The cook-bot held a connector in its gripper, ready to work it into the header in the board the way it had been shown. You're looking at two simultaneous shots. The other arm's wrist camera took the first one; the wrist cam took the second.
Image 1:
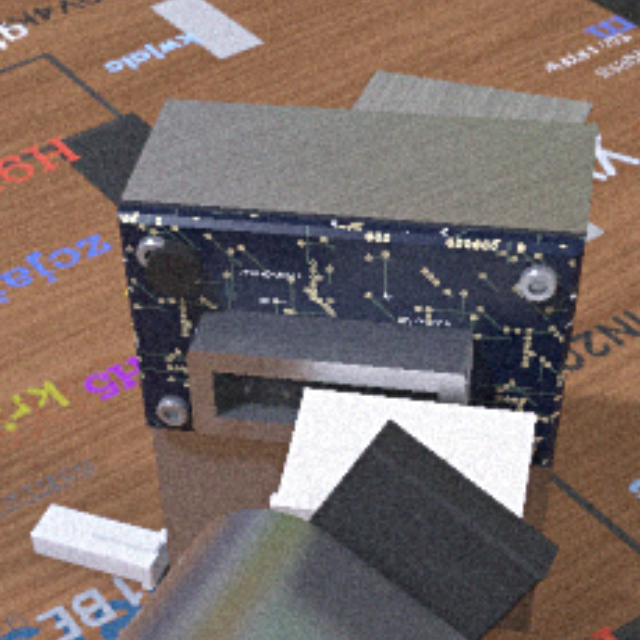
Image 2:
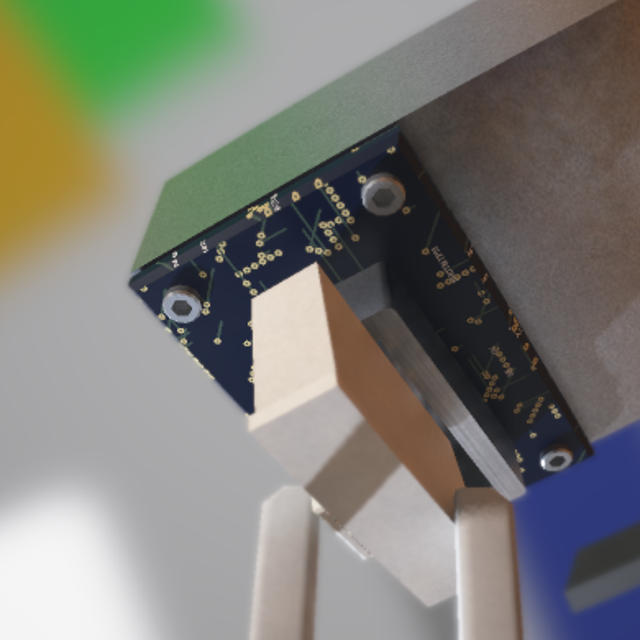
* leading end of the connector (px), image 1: [418, 420]
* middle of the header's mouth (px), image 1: [324, 405]
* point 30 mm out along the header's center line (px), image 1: [285, 551]
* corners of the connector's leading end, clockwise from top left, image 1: [305, 386], [536, 412], [530, 452], [307, 427]
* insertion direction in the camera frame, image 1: [0.22, -0.76, 0.62]
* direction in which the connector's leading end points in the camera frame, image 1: [0.22, -0.82, 0.54]
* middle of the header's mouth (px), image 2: [414, 436]
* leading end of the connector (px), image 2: [358, 376]
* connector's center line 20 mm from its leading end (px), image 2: [385, 496]
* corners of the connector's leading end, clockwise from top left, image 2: [251, 297], [316, 260], [449, 439], [393, 468]
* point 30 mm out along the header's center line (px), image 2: [441, 632]
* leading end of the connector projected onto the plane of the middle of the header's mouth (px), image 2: [358, 369]
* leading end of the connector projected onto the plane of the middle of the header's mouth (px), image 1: [419, 414]

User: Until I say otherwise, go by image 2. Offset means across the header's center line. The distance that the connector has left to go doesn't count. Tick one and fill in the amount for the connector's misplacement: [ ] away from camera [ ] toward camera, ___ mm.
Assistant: Toward camera, 12.7 mm

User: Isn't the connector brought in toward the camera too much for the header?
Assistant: Yes

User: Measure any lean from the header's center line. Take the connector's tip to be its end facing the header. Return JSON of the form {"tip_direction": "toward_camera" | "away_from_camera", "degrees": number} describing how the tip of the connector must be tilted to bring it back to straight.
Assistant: {"tip_direction": "toward_camera", "degrees": 2}

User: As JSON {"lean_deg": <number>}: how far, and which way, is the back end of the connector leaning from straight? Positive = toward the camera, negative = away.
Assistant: {"lean_deg": 2}

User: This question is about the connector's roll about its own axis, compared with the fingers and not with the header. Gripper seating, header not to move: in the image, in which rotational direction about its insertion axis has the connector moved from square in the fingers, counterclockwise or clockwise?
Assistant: Counterclockwise

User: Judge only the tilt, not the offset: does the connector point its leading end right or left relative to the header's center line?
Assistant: left

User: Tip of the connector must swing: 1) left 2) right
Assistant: 2

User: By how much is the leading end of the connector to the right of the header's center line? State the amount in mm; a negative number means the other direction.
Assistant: -6.1

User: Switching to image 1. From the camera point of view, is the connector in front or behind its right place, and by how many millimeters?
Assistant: In front, 2.4 mm

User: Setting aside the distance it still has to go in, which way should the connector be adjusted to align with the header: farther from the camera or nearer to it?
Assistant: Farther
